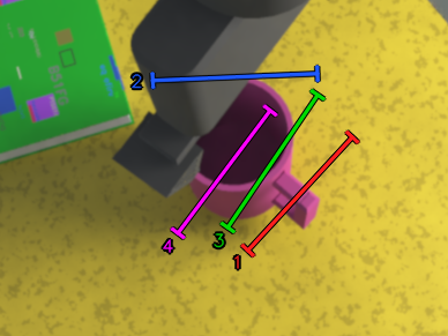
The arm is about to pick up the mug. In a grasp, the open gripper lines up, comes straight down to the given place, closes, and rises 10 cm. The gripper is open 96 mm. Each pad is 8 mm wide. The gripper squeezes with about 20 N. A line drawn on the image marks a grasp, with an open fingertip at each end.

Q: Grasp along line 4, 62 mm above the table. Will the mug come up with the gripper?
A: No.
